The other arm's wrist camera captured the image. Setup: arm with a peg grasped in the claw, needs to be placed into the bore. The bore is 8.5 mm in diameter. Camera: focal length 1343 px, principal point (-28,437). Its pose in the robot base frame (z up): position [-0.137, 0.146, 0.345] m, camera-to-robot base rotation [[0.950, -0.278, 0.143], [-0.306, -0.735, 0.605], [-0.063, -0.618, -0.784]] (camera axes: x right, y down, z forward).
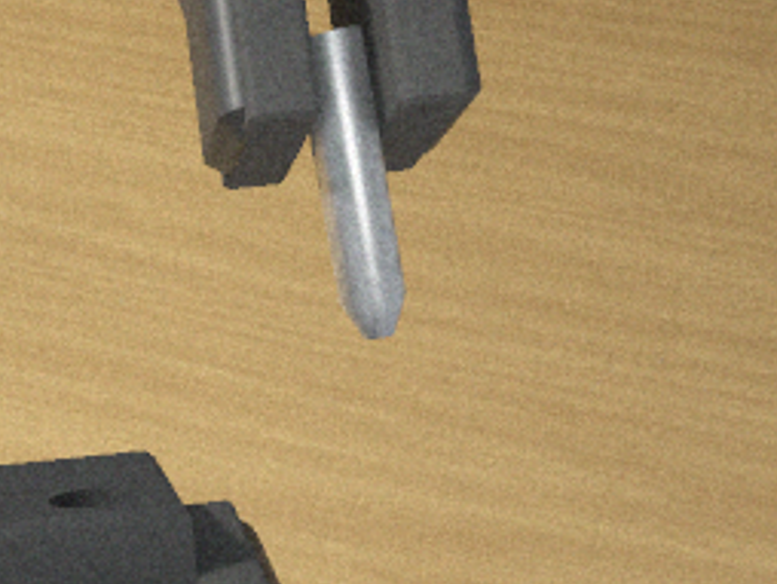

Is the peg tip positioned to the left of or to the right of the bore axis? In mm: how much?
Right, 30 mm

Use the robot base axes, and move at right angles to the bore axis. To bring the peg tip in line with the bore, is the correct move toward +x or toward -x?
-x

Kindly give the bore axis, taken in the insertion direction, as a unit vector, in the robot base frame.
[-0.14, -0.65, -0.75]

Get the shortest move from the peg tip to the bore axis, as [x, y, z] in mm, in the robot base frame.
[-29.8, 6.6, 0.0]

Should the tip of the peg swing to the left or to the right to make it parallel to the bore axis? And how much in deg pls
Left, 6°

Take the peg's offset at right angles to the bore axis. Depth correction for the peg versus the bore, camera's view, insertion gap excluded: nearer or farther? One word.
nearer

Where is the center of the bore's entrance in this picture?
(89,497)

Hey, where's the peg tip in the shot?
(379,336)

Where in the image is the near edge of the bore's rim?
(85,507)

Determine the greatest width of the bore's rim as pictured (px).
83 px

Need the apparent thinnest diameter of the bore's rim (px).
19 px

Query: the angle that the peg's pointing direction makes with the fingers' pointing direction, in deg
19°

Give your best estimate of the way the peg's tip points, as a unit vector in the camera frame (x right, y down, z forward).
[0.22, 0.96, 0.16]

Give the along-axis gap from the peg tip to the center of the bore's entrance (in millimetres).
13 mm

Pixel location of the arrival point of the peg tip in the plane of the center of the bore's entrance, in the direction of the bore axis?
(386,463)
